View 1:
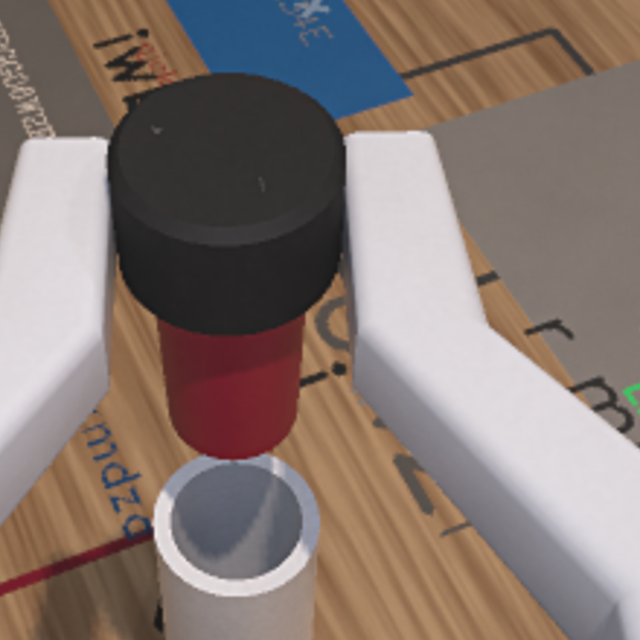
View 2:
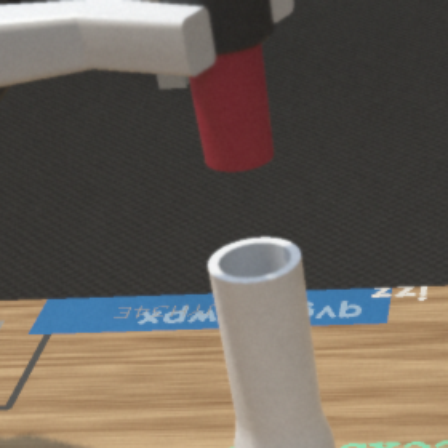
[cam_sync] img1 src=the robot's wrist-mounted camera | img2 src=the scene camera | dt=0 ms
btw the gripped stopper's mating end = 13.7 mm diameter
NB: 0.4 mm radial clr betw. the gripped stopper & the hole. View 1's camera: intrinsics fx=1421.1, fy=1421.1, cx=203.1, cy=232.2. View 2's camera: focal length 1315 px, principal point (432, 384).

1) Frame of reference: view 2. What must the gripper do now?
It's lined up and straight, so guide it straight in.
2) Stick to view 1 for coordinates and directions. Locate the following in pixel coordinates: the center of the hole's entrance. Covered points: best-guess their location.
(236, 519)
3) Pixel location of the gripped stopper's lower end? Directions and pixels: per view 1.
(233, 404)
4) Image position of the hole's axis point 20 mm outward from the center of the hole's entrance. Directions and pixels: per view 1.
(234, 417)
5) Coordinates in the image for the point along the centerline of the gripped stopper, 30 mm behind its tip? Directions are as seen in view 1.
(227, 197)
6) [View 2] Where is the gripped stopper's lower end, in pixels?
(239, 157)
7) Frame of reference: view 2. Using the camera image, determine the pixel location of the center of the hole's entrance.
(254, 259)
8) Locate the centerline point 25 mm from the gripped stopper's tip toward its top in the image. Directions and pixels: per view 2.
(219, 26)
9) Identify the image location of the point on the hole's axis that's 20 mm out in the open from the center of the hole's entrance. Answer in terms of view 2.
(239, 166)
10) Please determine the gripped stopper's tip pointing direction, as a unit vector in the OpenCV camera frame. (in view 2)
[0.06, 0.83, 0.56]
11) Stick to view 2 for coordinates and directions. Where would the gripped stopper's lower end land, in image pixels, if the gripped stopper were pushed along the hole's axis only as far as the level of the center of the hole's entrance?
(256, 259)
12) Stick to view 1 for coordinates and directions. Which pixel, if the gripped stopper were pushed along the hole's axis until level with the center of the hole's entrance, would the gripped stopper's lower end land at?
(235, 517)
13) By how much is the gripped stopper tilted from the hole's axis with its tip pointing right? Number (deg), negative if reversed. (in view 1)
0
